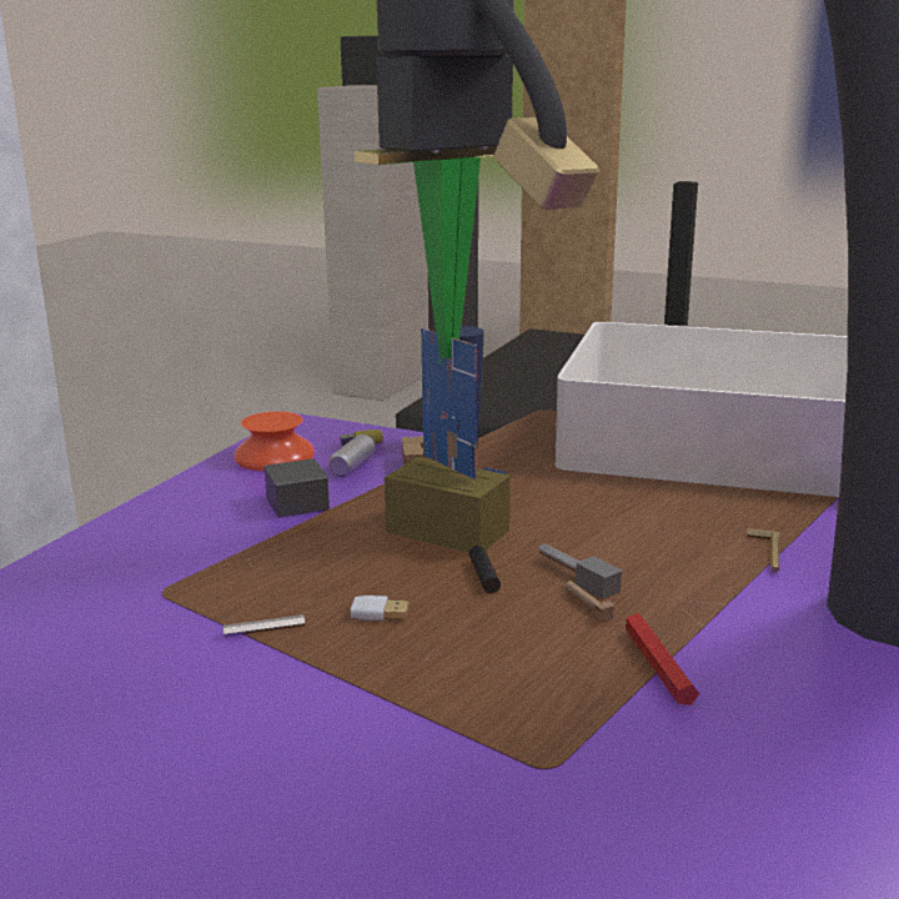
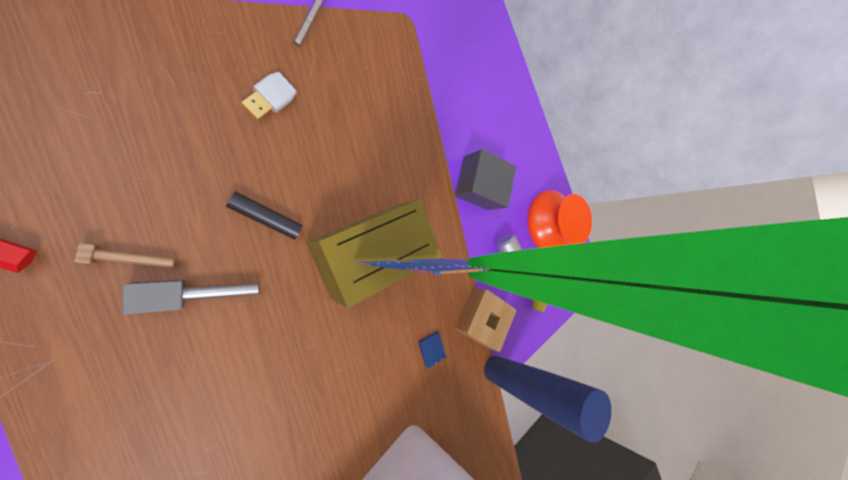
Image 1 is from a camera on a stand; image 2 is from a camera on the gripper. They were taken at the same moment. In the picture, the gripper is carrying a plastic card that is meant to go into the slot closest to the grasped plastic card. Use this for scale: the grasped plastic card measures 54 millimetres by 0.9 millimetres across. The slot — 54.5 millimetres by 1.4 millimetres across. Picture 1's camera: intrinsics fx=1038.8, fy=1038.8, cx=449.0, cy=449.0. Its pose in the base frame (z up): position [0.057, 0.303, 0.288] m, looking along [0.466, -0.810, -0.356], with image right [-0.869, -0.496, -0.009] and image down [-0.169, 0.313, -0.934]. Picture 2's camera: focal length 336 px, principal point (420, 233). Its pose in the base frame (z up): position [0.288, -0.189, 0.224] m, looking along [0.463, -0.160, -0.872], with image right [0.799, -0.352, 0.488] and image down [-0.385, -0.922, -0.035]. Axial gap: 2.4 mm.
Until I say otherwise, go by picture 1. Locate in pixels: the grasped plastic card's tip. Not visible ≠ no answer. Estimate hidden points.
(449, 467)
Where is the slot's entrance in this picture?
(452, 471)
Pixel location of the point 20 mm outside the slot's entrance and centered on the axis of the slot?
(451, 442)
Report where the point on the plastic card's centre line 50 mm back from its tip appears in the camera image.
(448, 392)
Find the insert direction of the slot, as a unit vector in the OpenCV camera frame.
[0.01, 0.93, 0.36]
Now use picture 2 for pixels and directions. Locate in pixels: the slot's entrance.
(393, 262)
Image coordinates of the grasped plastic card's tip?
(398, 260)
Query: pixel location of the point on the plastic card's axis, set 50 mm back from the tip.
(444, 264)
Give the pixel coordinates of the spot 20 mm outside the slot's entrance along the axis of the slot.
(408, 263)
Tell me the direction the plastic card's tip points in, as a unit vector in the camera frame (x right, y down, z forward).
[-0.49, 0.04, 0.87]
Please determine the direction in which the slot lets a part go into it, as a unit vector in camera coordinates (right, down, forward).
[-0.49, 0.04, 0.87]
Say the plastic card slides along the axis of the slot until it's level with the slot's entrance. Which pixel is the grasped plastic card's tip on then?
(396, 260)
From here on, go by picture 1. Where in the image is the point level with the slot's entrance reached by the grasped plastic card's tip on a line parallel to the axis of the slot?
(449, 470)
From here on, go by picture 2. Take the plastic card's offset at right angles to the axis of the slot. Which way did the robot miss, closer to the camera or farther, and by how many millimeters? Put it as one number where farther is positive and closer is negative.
+2 mm
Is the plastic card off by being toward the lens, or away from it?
Away from the lens, 2 mm.
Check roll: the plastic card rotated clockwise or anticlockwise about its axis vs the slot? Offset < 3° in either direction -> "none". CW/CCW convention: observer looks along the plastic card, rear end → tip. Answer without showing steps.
Clockwise
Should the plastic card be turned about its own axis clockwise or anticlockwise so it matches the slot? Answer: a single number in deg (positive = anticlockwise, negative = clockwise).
+22
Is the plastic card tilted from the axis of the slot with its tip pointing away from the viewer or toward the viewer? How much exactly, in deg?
0°
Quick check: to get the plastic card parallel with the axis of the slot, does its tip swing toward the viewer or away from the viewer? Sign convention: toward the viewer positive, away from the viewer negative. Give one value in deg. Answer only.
0
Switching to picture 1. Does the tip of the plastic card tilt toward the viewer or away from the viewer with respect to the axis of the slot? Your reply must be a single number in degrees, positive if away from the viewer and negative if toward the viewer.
0
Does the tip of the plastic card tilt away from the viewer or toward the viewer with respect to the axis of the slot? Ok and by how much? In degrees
0°
